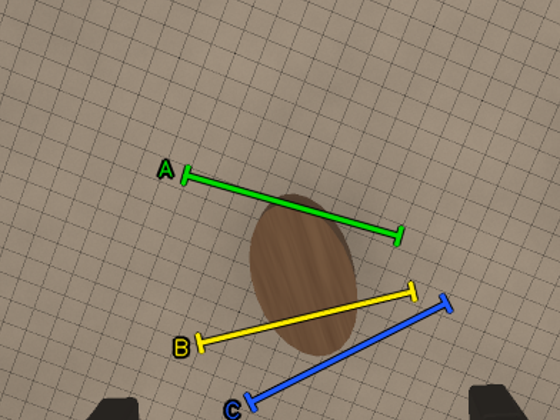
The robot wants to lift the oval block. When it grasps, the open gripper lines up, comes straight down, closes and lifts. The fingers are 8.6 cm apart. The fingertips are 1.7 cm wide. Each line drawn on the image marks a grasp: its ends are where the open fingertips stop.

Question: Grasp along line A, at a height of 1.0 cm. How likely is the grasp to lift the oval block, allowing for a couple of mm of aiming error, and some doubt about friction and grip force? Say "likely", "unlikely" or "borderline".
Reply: unlikely
